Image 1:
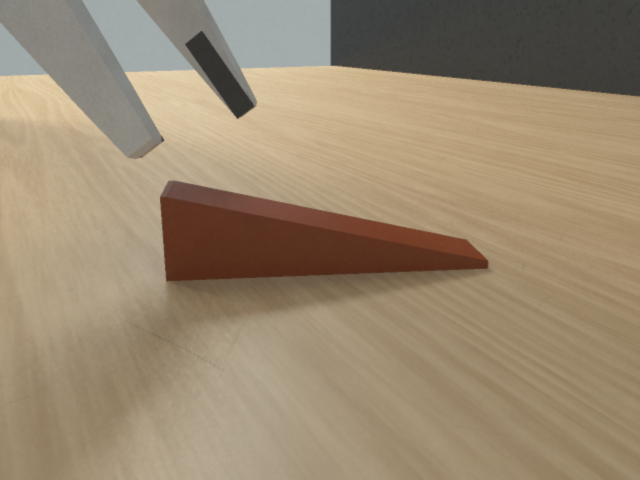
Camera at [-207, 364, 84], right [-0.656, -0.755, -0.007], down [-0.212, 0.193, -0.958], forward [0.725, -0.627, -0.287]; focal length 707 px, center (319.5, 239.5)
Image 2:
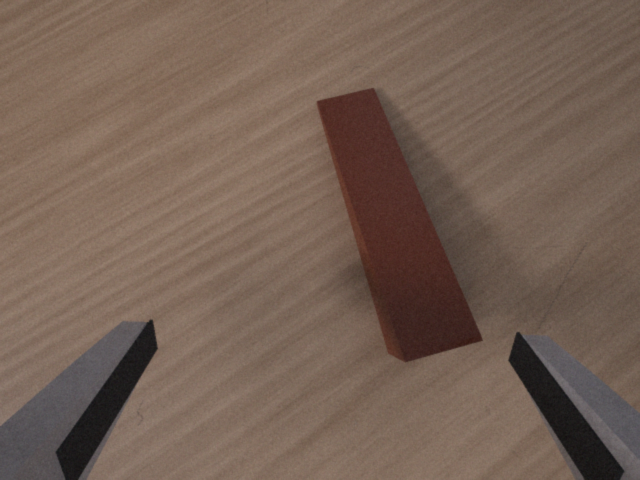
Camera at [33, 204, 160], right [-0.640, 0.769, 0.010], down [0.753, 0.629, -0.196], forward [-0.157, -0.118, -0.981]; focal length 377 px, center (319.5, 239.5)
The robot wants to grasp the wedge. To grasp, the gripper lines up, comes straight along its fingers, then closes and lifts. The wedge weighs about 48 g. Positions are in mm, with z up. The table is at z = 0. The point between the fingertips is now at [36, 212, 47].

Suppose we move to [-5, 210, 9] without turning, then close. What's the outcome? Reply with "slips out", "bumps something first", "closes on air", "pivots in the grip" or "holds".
holds

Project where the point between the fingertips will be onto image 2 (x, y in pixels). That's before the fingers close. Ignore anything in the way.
[388, 252]

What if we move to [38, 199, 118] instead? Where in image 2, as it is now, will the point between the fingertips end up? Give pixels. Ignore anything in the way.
[256, 319]

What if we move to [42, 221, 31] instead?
[339, 368]
